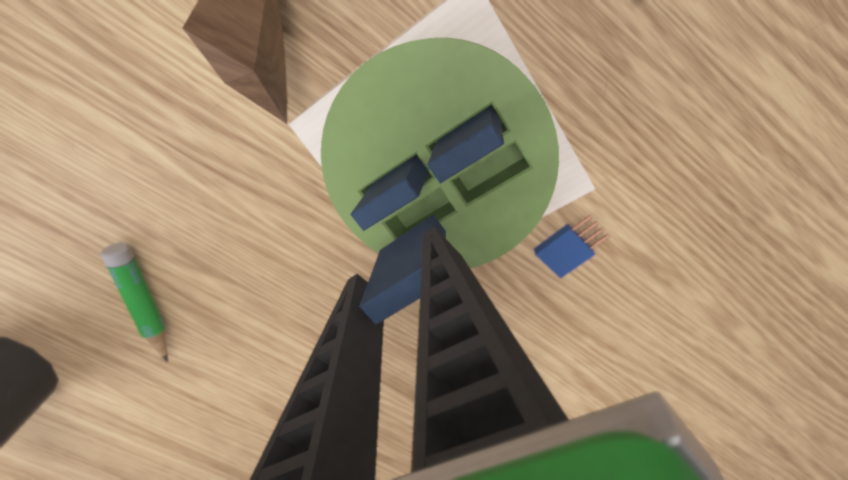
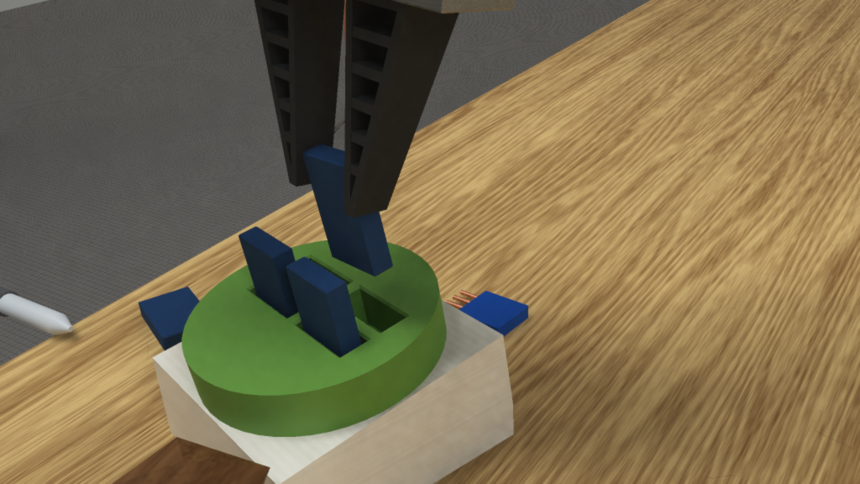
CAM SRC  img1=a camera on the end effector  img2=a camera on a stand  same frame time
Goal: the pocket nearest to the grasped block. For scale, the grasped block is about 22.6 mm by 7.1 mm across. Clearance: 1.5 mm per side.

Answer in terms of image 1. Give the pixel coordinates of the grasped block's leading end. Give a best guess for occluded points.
[412, 239]

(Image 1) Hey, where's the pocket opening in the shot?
[419, 217]

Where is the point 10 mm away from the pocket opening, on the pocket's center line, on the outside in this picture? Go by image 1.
[415, 228]

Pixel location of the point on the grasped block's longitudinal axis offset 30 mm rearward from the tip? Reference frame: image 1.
[403, 284]

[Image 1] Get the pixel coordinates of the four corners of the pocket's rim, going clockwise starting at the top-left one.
[384, 223], [440, 188], [455, 211], [399, 243]

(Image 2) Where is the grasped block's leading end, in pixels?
[362, 262]

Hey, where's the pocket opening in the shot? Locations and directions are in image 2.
[369, 308]

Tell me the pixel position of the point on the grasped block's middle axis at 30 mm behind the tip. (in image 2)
[338, 174]

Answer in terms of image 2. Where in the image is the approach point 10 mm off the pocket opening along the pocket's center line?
[363, 282]

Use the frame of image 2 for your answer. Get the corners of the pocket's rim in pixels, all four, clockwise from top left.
[333, 300], [359, 286], [406, 315], [380, 331]

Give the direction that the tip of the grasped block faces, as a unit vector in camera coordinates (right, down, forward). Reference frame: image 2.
[0.20, 0.87, 0.46]

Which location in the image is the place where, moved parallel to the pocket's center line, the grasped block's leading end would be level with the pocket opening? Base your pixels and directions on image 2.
[372, 307]

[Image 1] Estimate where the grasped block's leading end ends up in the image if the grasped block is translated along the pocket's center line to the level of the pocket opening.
[419, 220]

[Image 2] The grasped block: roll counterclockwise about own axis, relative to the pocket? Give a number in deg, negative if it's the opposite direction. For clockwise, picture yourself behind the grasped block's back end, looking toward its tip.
1

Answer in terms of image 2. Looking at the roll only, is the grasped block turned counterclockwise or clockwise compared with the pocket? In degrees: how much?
counterclockwise, 1°

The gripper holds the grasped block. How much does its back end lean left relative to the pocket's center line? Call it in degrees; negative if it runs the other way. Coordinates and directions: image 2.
2

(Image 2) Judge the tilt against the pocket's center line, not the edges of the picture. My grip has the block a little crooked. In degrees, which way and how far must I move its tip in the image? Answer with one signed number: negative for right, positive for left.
2°

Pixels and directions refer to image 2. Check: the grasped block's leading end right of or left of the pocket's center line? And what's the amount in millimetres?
right, 1 mm

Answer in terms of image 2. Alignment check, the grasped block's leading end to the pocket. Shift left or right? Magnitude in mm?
left, 1 mm

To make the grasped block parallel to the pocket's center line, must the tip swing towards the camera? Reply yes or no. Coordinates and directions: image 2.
no

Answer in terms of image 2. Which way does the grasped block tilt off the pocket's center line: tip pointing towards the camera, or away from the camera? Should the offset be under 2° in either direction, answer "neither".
towards

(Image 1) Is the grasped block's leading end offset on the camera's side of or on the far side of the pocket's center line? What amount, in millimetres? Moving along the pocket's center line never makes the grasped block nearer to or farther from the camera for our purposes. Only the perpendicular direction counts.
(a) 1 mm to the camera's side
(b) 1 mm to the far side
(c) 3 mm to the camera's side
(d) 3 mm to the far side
b

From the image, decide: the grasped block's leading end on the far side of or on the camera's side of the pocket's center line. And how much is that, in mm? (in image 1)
far side, 1 mm
